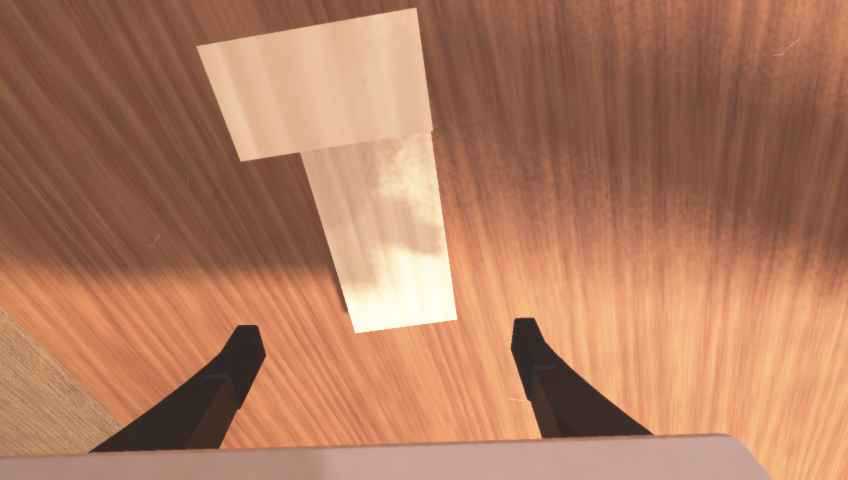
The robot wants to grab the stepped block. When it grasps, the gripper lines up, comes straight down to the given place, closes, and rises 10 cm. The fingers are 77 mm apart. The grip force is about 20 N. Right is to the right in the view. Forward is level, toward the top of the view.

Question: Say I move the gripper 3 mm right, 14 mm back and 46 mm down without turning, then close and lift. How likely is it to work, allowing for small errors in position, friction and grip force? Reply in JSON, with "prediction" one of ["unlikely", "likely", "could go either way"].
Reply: {"prediction": "could go either way"}

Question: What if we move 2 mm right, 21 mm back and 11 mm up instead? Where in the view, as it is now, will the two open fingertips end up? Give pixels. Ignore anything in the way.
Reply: (271, 419) and (520, 411)

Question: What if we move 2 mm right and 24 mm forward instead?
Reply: (252, 273) and (528, 266)
